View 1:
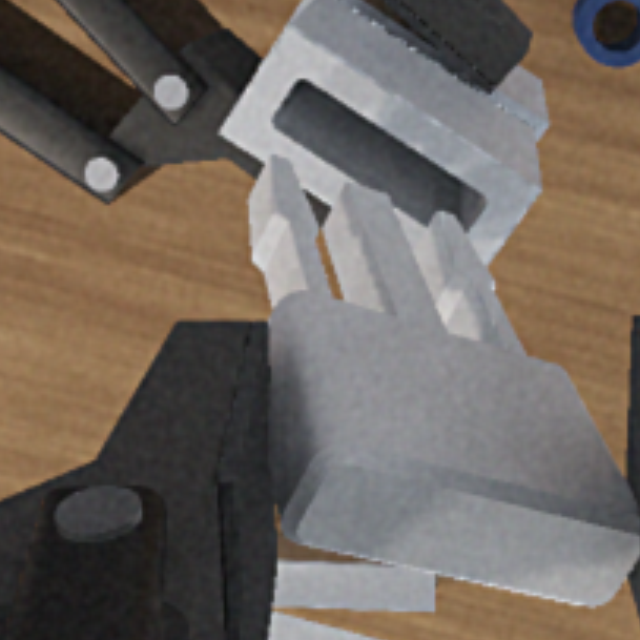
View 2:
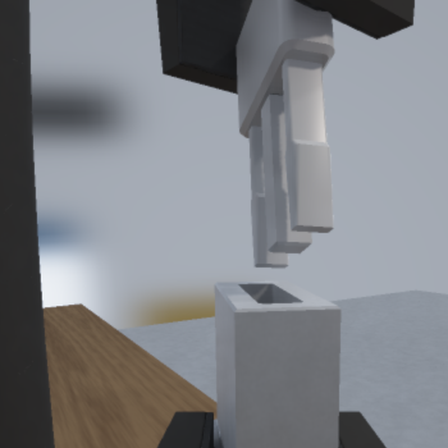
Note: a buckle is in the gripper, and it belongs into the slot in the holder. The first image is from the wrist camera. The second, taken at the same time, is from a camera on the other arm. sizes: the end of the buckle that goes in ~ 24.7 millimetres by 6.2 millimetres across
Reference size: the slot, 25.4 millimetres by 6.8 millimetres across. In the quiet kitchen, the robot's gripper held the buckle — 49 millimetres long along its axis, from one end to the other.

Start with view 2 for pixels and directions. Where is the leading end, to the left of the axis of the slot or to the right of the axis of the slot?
right
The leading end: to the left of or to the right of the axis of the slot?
right
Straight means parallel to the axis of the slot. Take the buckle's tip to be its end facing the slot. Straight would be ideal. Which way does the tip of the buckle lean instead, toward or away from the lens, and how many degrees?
Toward the lens, 21°
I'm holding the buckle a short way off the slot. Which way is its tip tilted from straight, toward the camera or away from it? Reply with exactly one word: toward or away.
toward
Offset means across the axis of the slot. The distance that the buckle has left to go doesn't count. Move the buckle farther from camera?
No
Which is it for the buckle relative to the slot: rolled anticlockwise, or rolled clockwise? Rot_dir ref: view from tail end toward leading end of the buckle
anticlockwise
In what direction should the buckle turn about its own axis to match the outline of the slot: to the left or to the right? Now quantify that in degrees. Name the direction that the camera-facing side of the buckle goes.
8° left
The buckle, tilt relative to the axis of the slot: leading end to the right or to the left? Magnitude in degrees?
3° right
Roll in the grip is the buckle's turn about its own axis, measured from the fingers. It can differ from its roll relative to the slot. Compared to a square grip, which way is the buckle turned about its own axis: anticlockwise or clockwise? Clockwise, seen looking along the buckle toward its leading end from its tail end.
clockwise
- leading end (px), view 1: (354, 209)
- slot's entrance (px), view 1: (379, 161)
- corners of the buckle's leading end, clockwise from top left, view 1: (270, 153), (456, 216), (431, 262), (246, 203)
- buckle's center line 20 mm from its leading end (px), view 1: (394, 315)
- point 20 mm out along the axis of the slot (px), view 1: (361, 216)
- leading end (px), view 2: (289, 249)
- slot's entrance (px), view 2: (266, 292)
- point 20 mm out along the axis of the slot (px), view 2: (266, 170)
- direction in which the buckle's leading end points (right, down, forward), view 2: [0.03, 0.98, -0.20]
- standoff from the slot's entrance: 7 mm
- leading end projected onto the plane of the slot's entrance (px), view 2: (289, 291)
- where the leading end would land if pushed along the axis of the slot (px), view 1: (360, 190)
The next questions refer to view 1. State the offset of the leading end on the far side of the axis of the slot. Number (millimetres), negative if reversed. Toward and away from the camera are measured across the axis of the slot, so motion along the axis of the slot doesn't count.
4
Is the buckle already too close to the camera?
No
